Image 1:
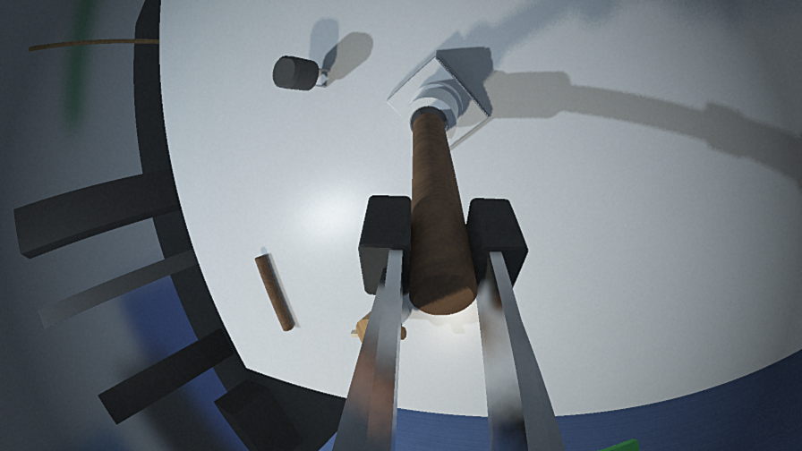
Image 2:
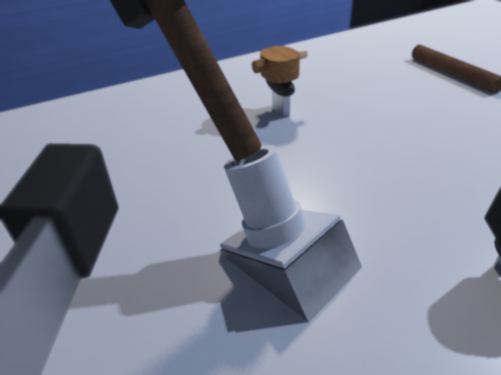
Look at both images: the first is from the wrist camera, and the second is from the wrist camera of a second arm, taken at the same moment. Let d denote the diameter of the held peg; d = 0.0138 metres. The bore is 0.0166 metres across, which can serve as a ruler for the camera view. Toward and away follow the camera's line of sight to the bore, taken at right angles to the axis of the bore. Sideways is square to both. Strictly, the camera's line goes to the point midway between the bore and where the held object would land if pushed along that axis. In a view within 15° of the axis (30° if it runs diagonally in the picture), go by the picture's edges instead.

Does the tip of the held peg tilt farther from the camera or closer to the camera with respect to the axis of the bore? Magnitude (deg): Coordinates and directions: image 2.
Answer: closer, 6°
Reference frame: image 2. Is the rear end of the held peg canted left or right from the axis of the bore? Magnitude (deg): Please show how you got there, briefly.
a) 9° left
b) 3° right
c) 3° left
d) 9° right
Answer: Tip at (249, 153)
50 mm back along its center line: (190, 47)
If it were straight, that would be at (206, 38)
The difference has a component of 18.9 px left
At about 2.51 px/mm, that's 18.9 / 2.51 = 7.5 mm
Its rear end leans asin(7.5 / 50) = 9° that way, so its tip points right
Final answer: a
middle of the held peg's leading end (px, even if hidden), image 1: (428, 126)
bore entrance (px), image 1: (428, 123)
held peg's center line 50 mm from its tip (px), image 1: (434, 188)
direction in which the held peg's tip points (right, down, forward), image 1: [0.04, -0.65, 0.76]
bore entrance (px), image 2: (249, 157)
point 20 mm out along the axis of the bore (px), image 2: (233, 113)
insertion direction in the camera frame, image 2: [0.33, 0.88, 0.34]
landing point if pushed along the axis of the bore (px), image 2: (249, 156)
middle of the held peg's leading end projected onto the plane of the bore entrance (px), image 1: (428, 125)
